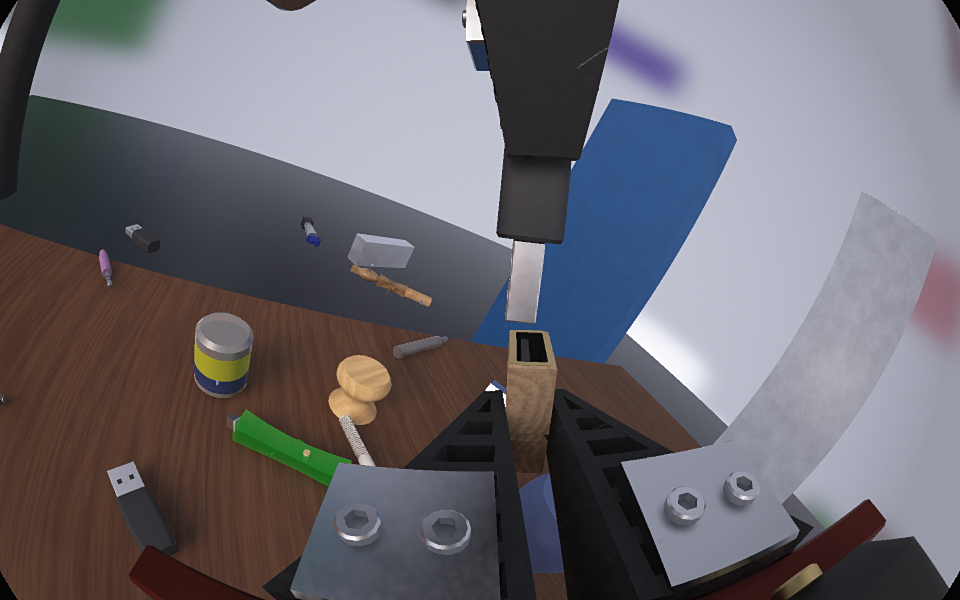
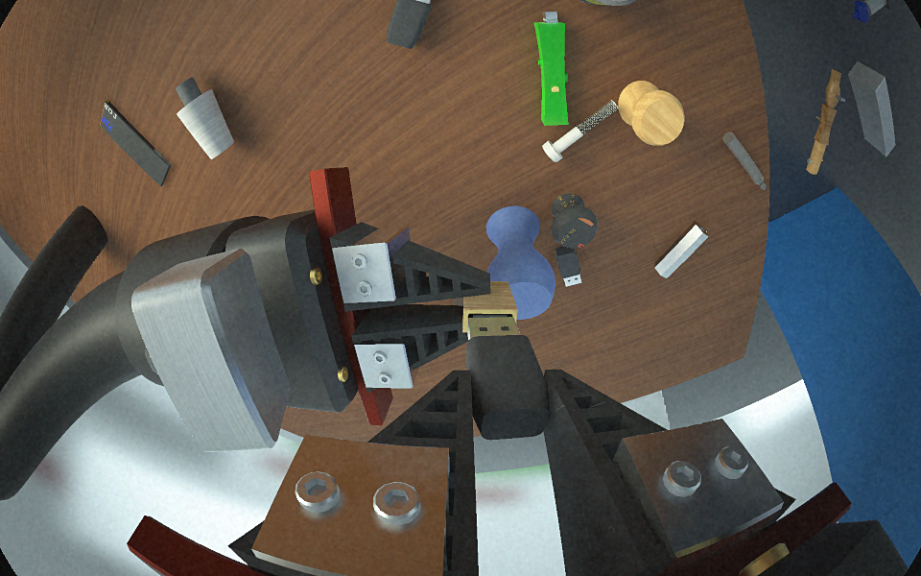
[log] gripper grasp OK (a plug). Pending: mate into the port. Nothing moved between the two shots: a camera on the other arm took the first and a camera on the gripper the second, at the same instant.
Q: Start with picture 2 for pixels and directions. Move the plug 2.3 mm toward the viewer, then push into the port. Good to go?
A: No. That move goes the wrong way. Swing the plug's rear end 3° to the left and 5° toward the viewer, pivoting on its tip. Move the plug 2.3 mm away from the viewer. Then push it straight in.

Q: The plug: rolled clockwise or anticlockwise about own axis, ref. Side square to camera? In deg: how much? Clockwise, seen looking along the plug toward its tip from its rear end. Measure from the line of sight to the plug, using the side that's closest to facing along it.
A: Clockwise, 15°

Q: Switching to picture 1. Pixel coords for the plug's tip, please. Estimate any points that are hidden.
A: (519, 312)

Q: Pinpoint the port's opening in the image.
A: (530, 346)

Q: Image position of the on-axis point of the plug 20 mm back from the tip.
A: (533, 188)

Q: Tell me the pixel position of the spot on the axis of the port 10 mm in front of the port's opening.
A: (534, 289)

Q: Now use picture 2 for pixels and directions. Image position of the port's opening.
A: (490, 321)

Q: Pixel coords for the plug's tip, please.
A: (490, 324)

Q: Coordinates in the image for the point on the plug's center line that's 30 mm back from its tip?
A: (511, 408)

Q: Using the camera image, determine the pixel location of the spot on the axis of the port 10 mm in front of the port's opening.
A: (492, 339)

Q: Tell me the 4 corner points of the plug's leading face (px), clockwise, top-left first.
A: (467, 317), (513, 316), (512, 331), (467, 332)

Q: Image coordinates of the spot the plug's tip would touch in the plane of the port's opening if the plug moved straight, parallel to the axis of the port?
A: (488, 314)

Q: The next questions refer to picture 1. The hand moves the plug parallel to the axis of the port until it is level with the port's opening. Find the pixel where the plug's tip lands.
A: (517, 346)

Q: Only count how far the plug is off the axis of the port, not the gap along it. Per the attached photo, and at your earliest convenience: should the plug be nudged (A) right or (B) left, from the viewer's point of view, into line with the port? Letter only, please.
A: A

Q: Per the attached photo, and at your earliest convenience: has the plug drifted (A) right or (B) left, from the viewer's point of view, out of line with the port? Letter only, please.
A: B
